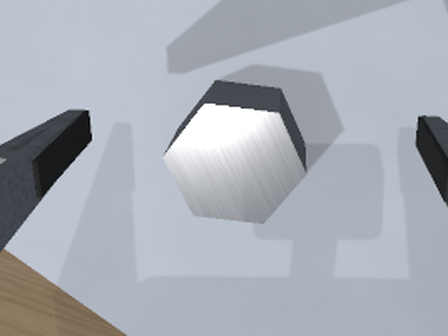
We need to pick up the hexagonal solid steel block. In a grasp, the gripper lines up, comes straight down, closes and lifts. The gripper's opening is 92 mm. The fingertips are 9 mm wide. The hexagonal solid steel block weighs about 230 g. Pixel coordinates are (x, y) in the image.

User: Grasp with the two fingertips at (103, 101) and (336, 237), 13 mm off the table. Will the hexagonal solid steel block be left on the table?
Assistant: No
